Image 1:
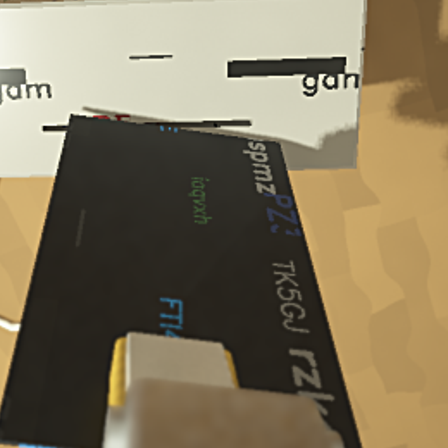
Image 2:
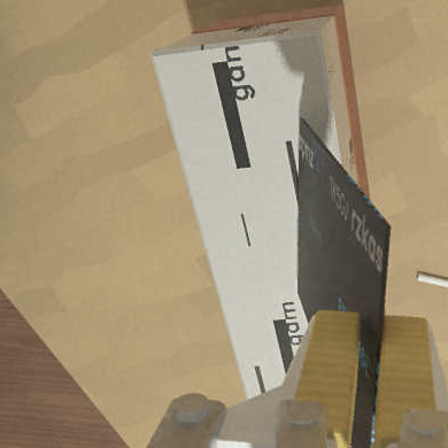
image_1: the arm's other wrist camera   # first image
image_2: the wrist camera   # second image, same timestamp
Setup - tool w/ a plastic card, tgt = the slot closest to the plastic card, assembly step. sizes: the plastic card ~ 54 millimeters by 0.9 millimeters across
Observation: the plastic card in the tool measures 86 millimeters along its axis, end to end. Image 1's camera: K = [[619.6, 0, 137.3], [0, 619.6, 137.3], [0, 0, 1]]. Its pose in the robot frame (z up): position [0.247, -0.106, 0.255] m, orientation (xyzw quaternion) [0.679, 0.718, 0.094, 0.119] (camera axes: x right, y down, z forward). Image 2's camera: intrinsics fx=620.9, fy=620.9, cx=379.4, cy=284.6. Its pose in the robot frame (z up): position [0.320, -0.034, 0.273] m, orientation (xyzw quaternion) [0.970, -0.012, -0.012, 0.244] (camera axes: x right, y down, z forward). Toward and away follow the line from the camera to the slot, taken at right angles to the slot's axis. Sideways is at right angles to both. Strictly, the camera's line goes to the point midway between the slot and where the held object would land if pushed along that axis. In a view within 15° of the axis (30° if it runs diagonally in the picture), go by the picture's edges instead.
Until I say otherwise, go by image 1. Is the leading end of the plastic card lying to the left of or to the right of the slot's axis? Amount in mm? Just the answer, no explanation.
right, 7.6 mm
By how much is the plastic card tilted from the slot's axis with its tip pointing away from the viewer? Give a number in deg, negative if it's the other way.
-17
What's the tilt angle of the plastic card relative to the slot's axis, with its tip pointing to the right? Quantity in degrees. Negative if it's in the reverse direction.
-1
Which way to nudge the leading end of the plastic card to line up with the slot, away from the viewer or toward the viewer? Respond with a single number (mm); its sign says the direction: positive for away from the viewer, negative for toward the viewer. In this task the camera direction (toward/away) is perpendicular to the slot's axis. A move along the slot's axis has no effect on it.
+0.4
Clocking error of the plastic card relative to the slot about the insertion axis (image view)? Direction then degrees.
CW 11 deg
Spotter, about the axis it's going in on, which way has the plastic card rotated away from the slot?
Clockwise
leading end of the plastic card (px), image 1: x=175, y=129
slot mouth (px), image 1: x=146, y=125
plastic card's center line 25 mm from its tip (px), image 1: x=177, y=190
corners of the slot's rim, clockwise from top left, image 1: x=44, y=125, x=249, y=119, x=249, y=126, x=44, y=132
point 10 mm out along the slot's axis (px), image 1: x=145, y=137
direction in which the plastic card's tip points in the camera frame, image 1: [0.04, -0.56, 0.83]
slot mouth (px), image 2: x=305, y=229
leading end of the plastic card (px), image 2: x=299, y=210
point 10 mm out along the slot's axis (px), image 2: x=301, y=243
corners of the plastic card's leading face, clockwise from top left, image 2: x=299, y=122, x=302, y=122, x=300, y=289, x=297, y=289
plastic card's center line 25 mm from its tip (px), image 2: x=315, y=242
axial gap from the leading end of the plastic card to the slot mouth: 3.4 mm
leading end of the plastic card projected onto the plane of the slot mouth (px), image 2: x=301, y=206
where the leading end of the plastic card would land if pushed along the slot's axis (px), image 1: x=175, y=125
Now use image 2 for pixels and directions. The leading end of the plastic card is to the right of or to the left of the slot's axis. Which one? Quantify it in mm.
left, 3.4 mm
